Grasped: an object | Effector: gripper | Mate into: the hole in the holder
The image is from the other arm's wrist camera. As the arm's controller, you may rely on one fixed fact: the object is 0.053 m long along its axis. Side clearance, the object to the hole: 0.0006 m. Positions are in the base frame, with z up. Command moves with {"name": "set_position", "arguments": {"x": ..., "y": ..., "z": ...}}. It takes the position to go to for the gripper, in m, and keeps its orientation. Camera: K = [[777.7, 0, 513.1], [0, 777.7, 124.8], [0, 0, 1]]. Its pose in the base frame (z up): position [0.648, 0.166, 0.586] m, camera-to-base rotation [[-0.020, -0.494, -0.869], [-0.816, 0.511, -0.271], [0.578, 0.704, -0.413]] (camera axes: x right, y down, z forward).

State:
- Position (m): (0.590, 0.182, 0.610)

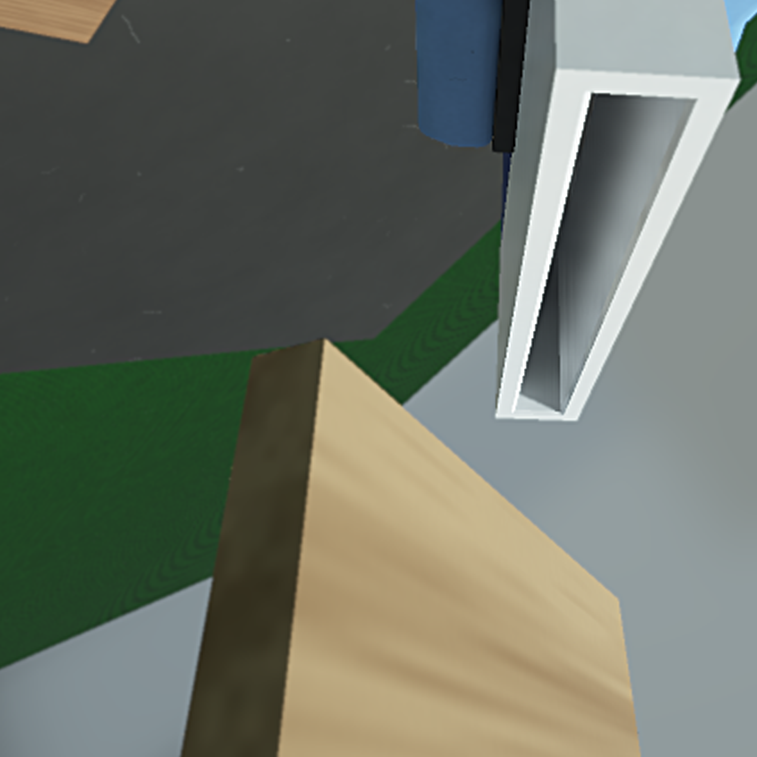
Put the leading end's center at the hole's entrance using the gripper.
{"name": "set_position", "arguments": {"x": 0.590, "y": 0.168, "z": 0.601}}
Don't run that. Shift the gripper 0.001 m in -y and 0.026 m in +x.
{"name": "set_position", "arguments": {"x": 0.616, "y": 0.181, "z": 0.610}}
